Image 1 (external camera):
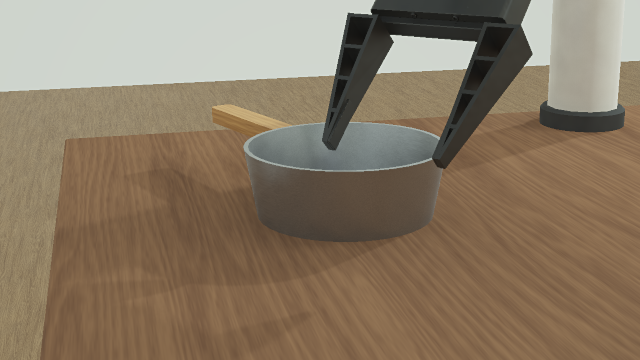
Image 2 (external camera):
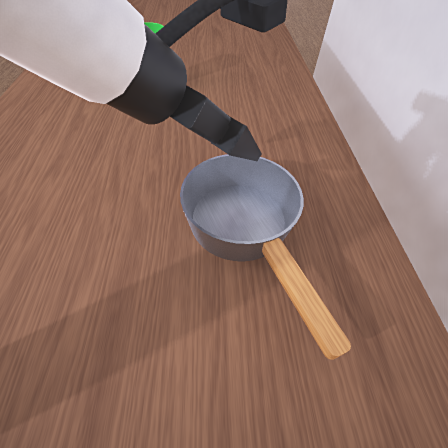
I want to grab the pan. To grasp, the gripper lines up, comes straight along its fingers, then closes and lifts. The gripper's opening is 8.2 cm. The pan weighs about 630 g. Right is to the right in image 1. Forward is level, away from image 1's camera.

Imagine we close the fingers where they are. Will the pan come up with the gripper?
No.
